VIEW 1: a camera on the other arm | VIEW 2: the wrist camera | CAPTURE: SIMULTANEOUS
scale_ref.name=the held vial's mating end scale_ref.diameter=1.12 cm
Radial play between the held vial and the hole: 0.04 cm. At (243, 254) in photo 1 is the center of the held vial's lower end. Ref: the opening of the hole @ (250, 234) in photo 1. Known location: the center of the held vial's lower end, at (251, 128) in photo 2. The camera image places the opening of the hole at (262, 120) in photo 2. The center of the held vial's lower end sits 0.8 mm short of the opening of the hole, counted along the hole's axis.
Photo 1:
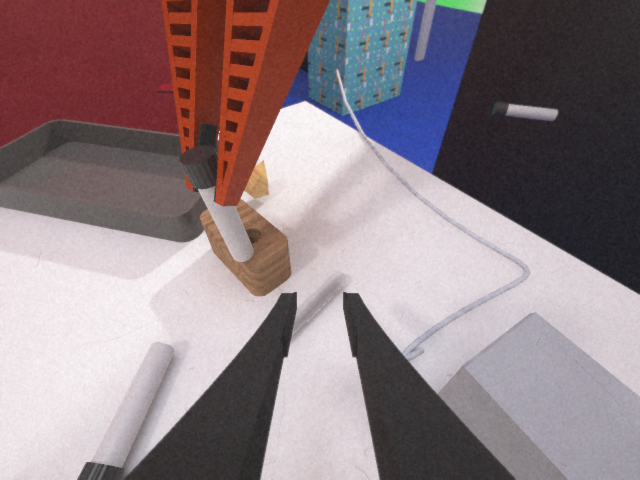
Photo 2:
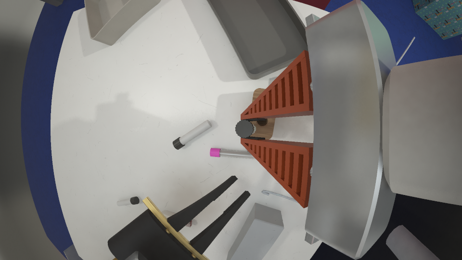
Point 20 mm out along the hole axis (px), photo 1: (243, 206)
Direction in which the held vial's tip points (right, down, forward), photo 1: [0.13, 0.69, 0.71]
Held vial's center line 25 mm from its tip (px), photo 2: (248, 128)
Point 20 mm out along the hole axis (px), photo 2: (263, 122)
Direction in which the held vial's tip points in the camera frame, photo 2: [0.21, -0.01, 0.98]
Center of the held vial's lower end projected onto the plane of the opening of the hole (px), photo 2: (251, 128)
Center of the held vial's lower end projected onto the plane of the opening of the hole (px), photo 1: (244, 255)
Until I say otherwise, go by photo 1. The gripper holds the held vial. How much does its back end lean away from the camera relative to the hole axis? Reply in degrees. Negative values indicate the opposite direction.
+3
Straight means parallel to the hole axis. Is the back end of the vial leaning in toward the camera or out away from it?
away
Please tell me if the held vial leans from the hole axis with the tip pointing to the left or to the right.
Right
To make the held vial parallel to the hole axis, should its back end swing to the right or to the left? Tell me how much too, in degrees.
Right, 7°
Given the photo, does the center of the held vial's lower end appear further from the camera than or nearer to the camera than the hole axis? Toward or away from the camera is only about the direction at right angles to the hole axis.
Nearer
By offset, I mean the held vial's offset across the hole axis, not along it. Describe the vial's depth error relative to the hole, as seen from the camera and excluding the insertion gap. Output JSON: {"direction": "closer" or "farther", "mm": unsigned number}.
{"direction": "closer", "mm": 14.1}
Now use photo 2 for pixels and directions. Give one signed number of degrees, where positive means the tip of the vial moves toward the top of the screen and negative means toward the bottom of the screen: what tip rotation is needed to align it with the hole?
6
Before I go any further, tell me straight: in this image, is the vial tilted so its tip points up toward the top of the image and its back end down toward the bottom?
No
